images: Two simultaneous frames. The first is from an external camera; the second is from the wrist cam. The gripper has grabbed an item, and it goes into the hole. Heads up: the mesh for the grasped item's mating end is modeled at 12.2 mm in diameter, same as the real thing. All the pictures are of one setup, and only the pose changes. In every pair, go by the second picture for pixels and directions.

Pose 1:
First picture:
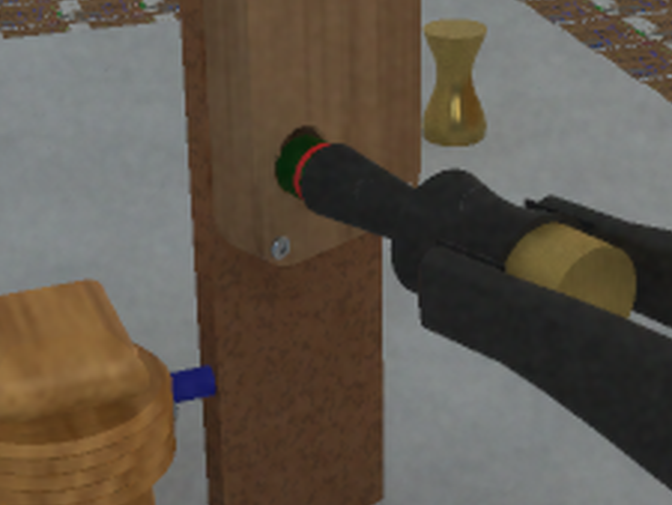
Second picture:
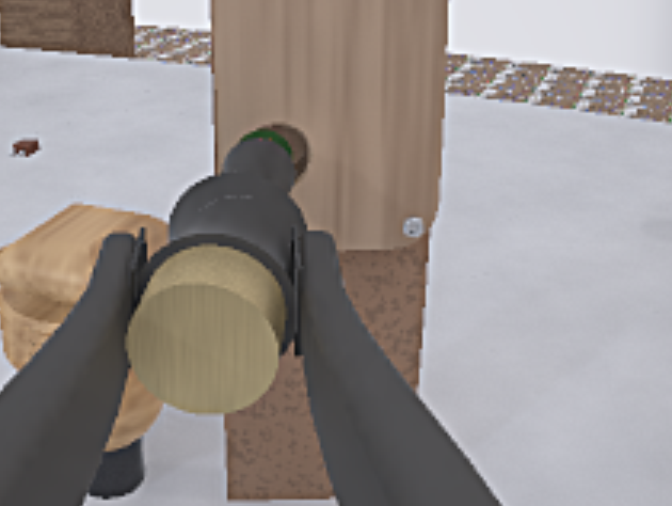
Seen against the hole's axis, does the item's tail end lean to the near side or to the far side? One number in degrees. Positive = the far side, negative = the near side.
-1
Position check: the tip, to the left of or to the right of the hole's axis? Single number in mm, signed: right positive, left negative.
-2.9
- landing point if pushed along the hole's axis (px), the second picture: [263, 153]
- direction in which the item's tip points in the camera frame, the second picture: [0.11, -0.34, 0.93]

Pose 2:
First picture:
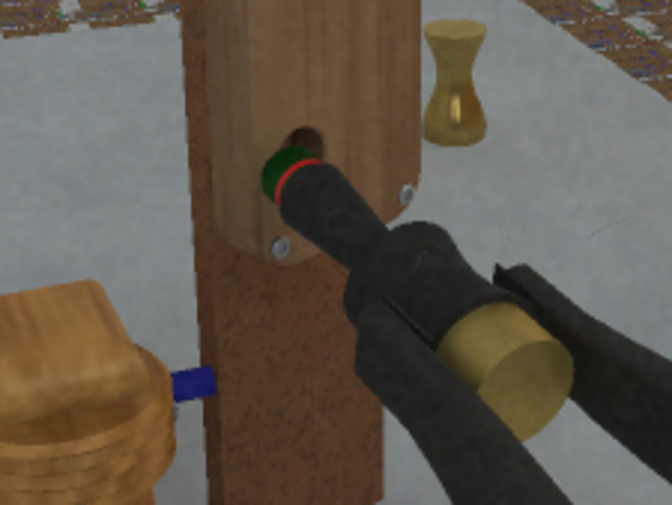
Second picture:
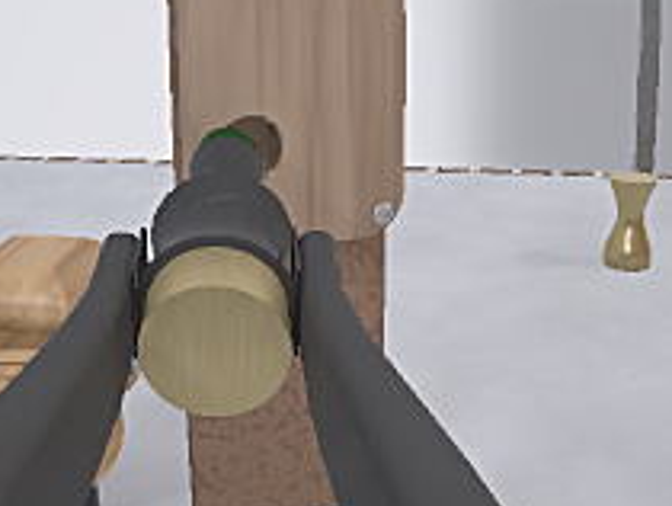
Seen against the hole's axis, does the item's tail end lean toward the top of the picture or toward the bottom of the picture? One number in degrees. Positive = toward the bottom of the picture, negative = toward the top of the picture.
8
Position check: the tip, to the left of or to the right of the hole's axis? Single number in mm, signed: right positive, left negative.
-5.7
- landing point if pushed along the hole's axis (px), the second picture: [225, 152]
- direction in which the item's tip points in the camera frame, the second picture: [0.00, -0.35, 0.94]

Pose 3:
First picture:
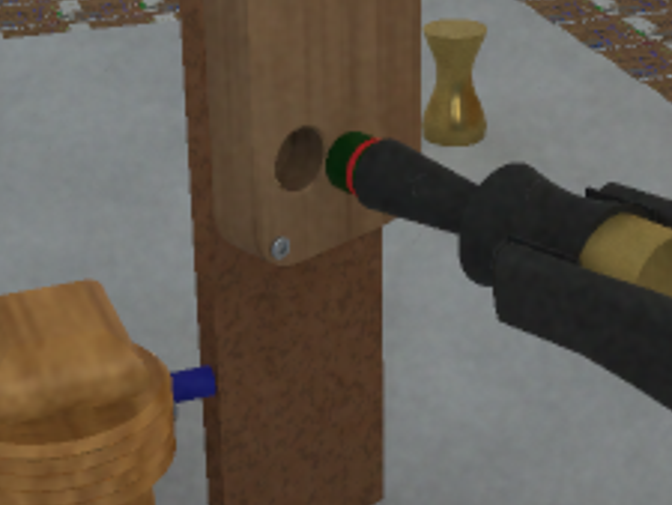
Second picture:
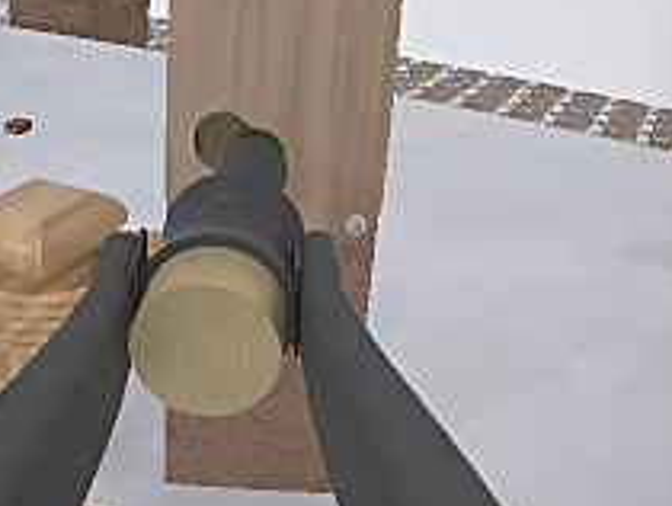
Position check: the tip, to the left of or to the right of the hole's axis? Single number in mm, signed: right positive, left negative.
6.8
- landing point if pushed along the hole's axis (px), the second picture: [256, 146]
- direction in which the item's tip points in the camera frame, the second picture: [0.09, -0.34, 0.93]

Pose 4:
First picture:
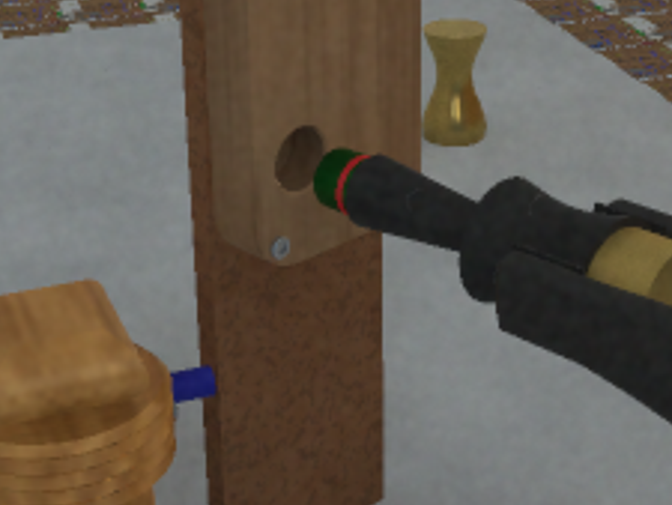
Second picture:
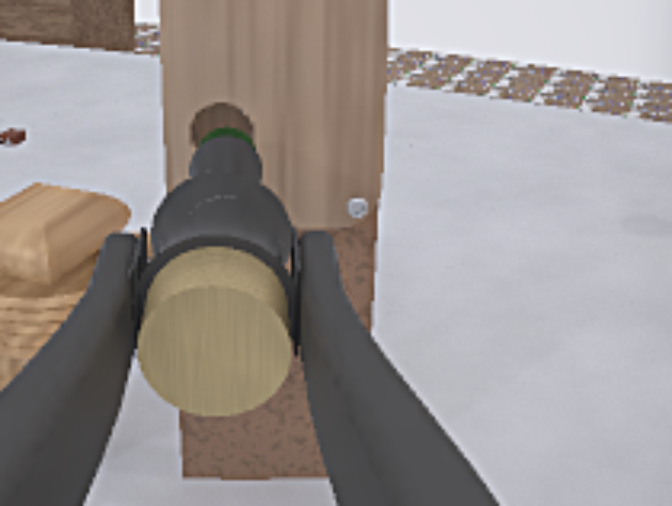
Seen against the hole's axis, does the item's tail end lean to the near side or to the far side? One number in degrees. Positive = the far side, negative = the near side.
0
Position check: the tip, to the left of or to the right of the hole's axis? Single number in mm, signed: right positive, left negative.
1.5
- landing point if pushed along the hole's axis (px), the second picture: [228, 142]
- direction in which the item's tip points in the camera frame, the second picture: [0.00, -0.35, 0.94]
